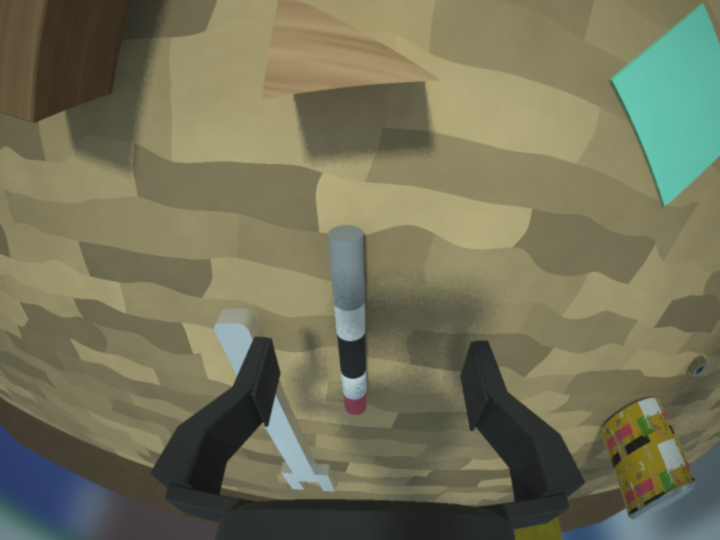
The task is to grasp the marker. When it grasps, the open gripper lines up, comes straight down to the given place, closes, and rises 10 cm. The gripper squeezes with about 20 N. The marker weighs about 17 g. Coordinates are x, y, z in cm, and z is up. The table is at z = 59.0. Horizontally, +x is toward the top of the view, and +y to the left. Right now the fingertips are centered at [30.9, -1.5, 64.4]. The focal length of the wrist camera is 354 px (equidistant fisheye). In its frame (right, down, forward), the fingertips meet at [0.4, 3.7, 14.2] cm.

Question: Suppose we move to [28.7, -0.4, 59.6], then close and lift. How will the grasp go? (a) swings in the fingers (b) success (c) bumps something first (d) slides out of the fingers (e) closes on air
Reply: b

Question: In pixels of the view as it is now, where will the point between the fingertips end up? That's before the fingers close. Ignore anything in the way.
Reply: [351, 319]

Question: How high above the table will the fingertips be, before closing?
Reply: 0.6 cm

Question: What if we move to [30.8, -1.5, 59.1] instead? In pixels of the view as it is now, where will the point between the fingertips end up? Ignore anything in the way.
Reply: [372, 283]

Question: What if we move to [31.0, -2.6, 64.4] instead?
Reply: [398, 358]

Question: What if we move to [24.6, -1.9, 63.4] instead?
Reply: [377, 417]
